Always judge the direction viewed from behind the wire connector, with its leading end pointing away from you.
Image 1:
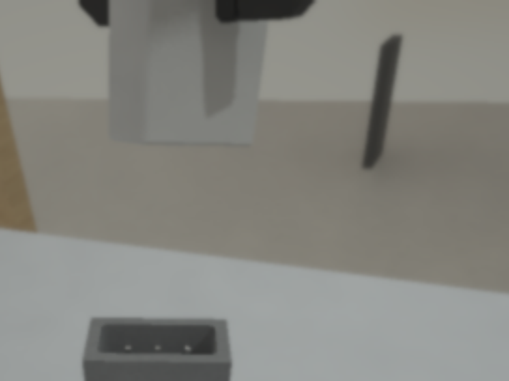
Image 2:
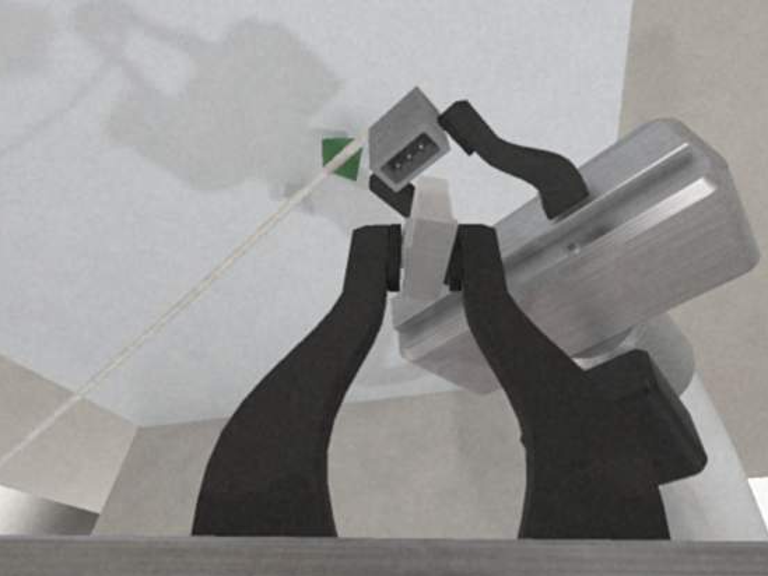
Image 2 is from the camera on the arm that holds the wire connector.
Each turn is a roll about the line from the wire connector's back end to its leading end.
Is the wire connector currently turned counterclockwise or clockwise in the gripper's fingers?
Clockwise

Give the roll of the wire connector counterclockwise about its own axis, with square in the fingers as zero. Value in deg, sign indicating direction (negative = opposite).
-11

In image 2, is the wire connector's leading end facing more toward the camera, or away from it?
Away
